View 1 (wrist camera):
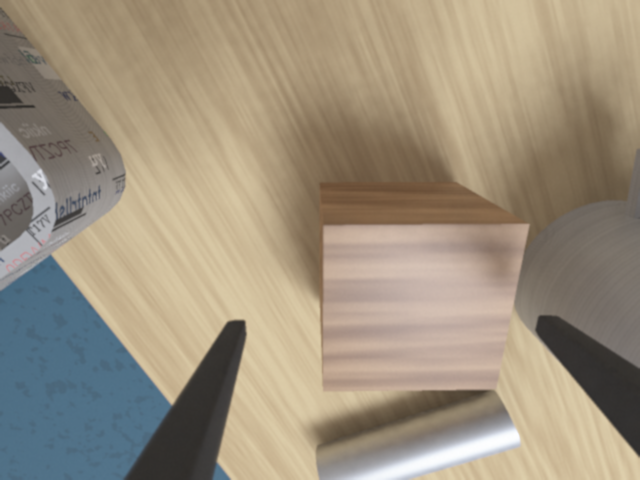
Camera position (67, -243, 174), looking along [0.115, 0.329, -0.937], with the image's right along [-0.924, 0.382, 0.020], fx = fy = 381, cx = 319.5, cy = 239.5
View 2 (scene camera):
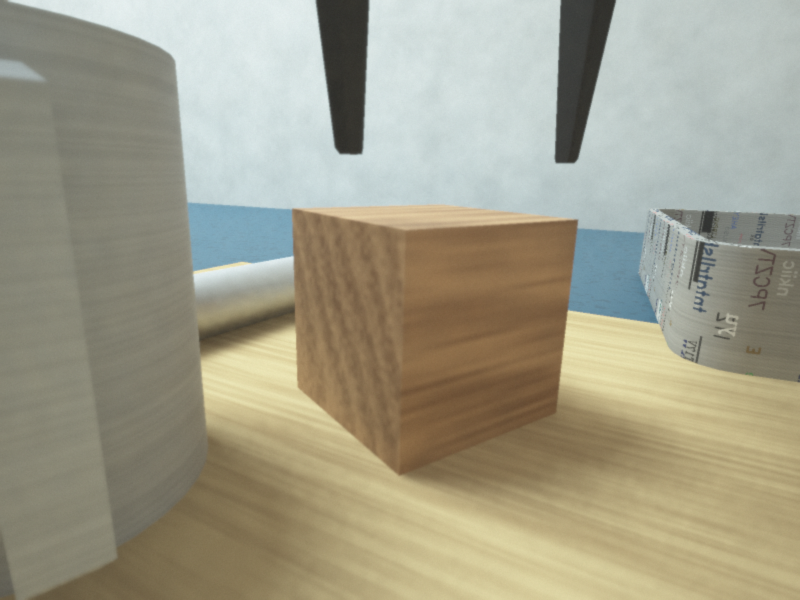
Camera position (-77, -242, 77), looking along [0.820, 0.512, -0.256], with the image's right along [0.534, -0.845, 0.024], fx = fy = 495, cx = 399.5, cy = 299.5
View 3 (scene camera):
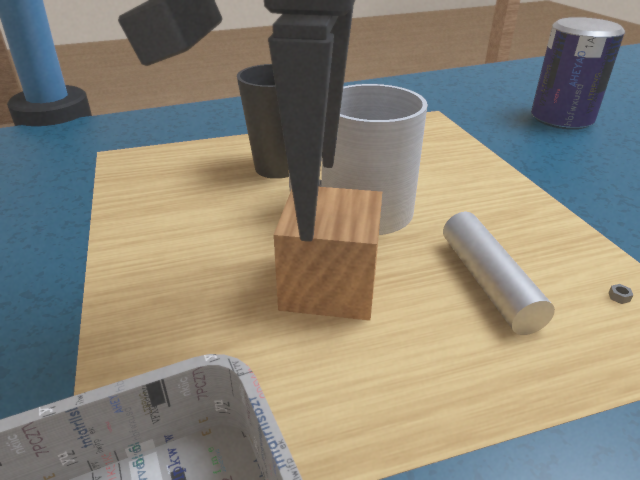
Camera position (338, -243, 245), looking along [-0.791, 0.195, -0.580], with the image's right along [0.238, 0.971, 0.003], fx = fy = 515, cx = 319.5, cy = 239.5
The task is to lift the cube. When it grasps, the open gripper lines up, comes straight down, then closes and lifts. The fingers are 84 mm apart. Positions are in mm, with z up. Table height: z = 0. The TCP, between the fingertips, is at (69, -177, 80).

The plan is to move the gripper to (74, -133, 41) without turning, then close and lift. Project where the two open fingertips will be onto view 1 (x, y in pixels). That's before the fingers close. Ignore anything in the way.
(297, 362) and (495, 359)

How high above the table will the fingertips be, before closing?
41 mm

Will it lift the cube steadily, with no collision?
No.
